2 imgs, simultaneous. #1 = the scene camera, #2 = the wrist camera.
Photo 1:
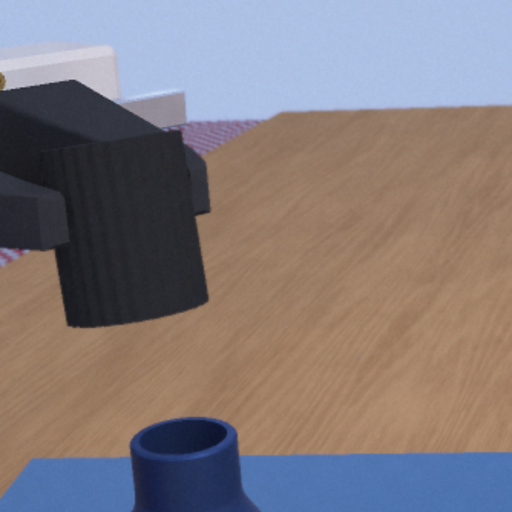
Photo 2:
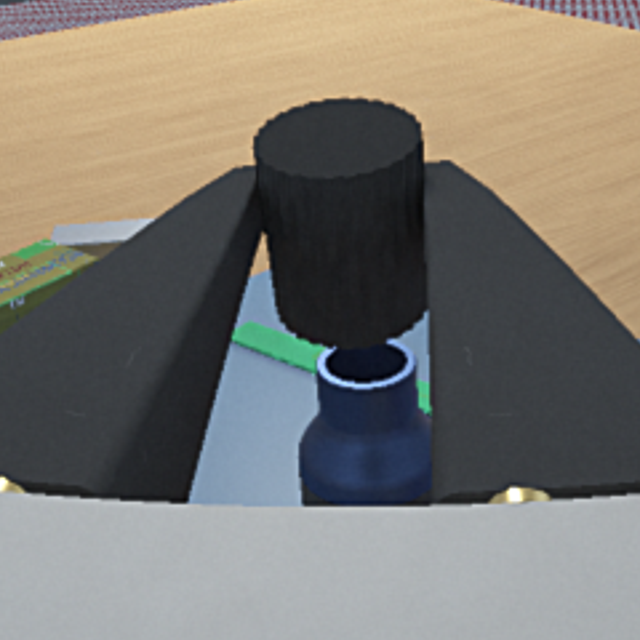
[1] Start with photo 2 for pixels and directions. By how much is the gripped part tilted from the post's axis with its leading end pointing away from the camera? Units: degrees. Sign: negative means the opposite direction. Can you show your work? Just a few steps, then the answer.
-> Leading end at [353, 300]
20 mm back along its center line: [342, 189]
If it were straight, that would be at [346, 179]
The difference has a component of 8.0 px nearer to the camera
At about 2.51 px/mm, that's 8.0 / 2.51 = 3.2 mm
Its upper end leans asin(3.2 / 20) = 9° that way, so its leading end points further from the camera
=> +9
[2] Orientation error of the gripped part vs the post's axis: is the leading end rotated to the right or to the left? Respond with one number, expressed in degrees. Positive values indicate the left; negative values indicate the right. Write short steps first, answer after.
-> Leading end at [353, 300]
20 mm back along its center line: [342, 189]
If it were straight, that would be at [346, 179]
The difference has a component of 4.4 px to the left
At about 6.92 px/mm, that's 4.4 / 6.92 = 0.6 mm
Its upper end leans asin(0.6 / 20) = 2° that way, so its leading end points to the right
=> -2
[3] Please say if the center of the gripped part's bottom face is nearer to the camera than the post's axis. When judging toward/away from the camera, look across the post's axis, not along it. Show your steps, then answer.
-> Photo 2: leading end at [353, 300], post at [366, 361]
Photo 1: leading end at [138, 311], post at [183, 436]
Let g be the gap along the axis, d the offset away from photo 2's camera, and s the offset to the right in photo 2
s ≈ -1.5 mm
In photo 2 it looks 9.6 mm out along the axis: 0.85 g + 0.52 d = 9.6
In photo 1 it looks 21.2 mm out along the axis: 0.93 g - 0.31 d - 0.21 s = 21.2
Solving: g = 18.5 mm, d = -11.8 mm
=> Yes
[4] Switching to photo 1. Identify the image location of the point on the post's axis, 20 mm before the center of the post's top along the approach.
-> [171, 318]
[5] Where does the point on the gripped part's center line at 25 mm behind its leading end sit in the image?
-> [113, 163]
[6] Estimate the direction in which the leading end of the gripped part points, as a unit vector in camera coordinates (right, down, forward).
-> [0.16, 0.99, 0.06]
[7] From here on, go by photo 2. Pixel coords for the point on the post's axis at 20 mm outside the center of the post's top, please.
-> [360, 257]
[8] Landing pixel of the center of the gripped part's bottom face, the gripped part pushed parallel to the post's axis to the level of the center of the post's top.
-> [358, 399]
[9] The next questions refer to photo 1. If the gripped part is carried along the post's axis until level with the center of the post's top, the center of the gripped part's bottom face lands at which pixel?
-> [149, 416]
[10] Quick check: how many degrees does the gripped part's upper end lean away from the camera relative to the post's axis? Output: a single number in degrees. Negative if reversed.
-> +9
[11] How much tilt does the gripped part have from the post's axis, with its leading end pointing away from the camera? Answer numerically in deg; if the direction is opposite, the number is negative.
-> -9
